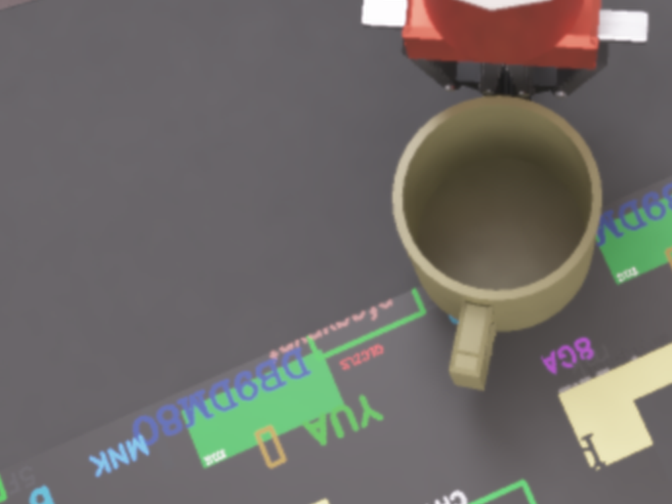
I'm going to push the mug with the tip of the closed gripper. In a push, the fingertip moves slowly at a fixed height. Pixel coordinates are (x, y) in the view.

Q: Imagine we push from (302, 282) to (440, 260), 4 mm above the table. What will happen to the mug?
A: It slides along with almost no turn.
